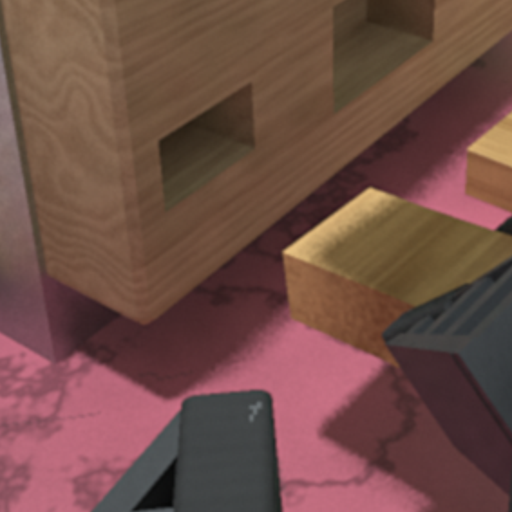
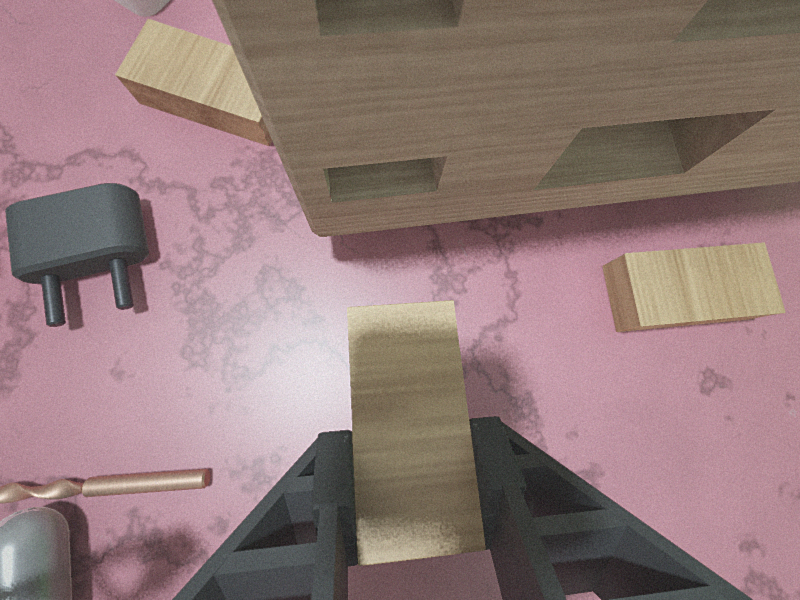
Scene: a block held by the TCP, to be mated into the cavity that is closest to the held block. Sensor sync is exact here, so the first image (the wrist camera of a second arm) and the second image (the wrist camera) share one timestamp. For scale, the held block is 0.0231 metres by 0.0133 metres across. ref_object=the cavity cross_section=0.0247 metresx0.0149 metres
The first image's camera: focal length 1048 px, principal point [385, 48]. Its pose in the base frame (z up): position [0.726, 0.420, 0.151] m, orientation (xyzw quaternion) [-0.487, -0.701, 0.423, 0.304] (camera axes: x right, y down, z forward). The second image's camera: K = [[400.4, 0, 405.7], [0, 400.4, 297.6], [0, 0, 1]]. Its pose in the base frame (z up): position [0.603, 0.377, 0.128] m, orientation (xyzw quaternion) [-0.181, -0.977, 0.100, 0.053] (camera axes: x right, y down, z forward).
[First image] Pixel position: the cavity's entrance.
[209, 145]
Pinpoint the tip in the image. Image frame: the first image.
[330, 250]
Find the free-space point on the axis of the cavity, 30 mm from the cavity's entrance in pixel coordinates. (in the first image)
[347, 199]
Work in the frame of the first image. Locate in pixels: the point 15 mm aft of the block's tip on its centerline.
[401, 278]
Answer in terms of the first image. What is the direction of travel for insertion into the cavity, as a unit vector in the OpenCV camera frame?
[-0.84, -0.26, 0.47]
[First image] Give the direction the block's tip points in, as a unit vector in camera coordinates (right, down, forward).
[-0.80, -0.19, 0.57]
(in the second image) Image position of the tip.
[399, 311]
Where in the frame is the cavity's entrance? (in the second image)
[385, 181]
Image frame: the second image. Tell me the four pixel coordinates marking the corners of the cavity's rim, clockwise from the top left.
[323, 168], [447, 156], [436, 191], [331, 202]
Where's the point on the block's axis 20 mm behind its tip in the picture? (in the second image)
[406, 400]
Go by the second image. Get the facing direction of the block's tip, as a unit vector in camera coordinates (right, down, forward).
[-0.09, -0.95, 0.30]
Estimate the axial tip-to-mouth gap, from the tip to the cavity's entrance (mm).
26.6 mm
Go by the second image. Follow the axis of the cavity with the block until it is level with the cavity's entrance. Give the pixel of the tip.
[383, 205]
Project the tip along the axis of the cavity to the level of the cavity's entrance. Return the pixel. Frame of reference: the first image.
[212, 200]
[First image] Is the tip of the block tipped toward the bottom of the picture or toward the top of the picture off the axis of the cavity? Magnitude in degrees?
Down, 1.5°
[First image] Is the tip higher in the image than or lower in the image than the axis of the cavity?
Lower
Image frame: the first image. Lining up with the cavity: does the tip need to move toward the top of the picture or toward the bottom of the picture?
Up
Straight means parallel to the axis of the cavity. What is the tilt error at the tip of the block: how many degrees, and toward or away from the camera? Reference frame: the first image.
6.8° away from the camera
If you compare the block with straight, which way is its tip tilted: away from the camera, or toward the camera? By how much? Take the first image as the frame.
Away from the camera, 6.8 degrees
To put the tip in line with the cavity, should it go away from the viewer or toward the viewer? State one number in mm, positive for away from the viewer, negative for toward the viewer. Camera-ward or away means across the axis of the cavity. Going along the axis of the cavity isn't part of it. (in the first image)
-7.9
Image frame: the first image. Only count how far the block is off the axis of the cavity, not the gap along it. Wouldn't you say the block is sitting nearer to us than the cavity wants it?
No
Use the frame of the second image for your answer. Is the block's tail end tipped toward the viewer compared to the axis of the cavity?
Yes
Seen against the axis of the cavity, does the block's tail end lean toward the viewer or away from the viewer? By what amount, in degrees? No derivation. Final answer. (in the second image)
Toward, 6.0°
